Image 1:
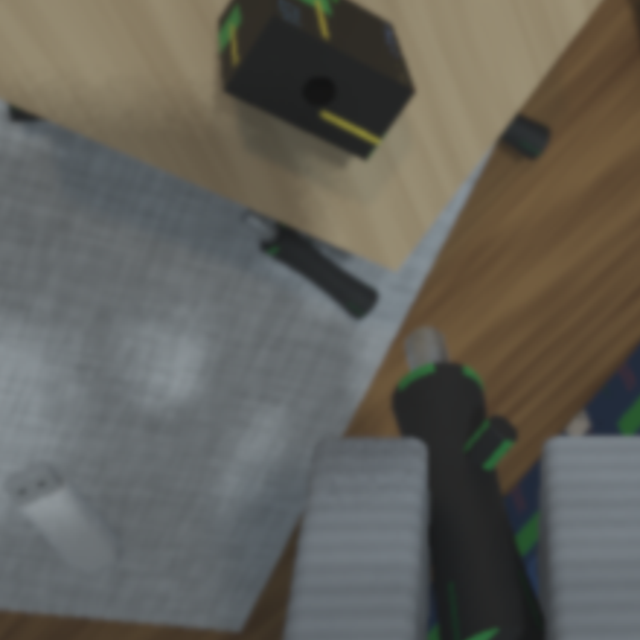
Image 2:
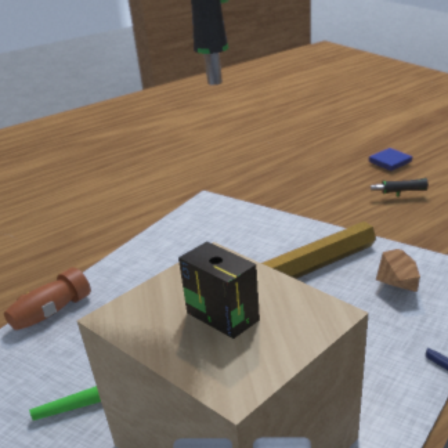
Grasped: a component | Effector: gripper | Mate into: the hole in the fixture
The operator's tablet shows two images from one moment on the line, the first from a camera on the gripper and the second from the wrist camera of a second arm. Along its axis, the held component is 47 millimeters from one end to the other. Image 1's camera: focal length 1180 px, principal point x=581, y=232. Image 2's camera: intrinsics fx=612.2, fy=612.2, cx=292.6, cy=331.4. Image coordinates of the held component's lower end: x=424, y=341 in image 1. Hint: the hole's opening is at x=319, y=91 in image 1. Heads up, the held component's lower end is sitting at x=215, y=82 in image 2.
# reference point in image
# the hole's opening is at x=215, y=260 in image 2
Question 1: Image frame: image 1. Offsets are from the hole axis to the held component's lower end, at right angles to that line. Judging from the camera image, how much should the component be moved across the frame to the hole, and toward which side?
6.1 mm toward the left
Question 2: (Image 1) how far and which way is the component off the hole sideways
6.1 mm right
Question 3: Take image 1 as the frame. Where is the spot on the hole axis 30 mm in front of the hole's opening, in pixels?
x=339, y=185
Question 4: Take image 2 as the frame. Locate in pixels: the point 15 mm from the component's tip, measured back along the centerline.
x=209, y=32
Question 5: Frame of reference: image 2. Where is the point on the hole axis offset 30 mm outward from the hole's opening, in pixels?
x=208, y=190
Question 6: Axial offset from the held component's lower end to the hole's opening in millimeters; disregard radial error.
68.3 mm
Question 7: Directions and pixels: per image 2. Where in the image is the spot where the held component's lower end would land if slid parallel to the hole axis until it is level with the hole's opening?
x=231, y=260
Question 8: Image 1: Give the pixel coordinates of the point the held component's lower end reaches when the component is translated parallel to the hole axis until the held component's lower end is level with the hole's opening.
x=356, y=88
